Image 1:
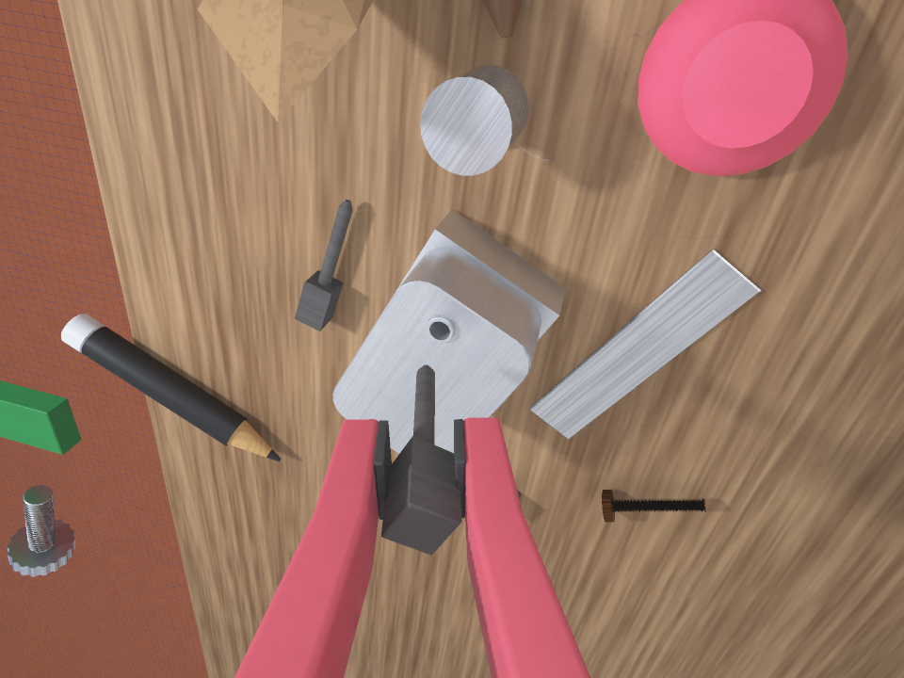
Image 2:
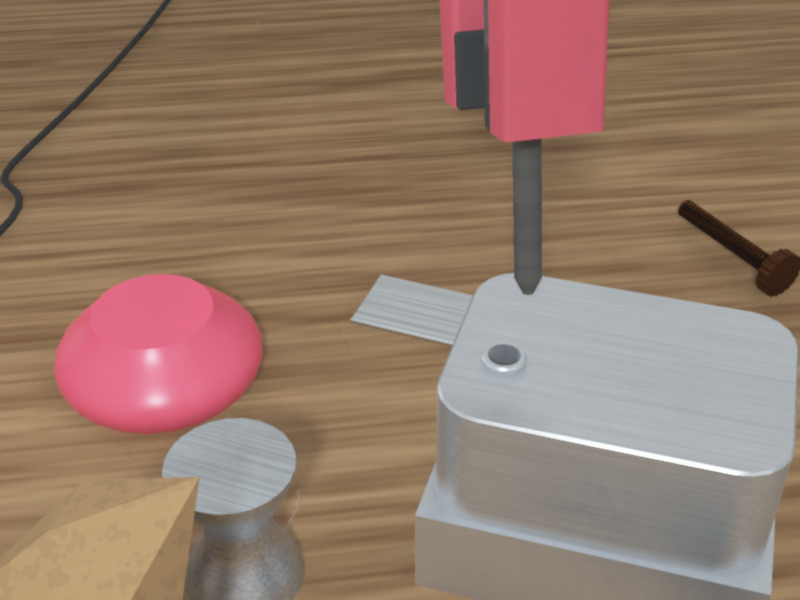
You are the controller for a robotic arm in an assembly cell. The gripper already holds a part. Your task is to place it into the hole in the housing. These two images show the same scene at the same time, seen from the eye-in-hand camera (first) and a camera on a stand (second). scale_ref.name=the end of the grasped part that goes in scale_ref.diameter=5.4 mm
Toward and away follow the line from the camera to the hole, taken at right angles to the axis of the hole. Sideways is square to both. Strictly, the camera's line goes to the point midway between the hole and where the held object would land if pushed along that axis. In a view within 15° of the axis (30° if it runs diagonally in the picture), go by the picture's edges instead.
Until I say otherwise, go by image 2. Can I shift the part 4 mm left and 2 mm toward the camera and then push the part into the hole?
Not yet. Tilt the part's rear end 5° right and 15° toward the camera, pivoting on its tip. Then make that move, and guide it straight in.

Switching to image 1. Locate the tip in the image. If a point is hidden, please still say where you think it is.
(426, 367)

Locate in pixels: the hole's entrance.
(439, 330)

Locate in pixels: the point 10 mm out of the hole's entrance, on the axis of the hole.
(430, 347)

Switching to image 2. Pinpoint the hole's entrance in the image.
(504, 354)

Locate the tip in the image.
(528, 292)

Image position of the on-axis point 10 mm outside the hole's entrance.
(506, 316)

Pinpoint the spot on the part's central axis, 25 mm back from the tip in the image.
(527, 169)

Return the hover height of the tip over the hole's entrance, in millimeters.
15 mm

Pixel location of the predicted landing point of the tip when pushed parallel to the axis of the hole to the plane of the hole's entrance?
(523, 351)

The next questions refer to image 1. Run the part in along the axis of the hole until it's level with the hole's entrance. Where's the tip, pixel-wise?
(439, 342)
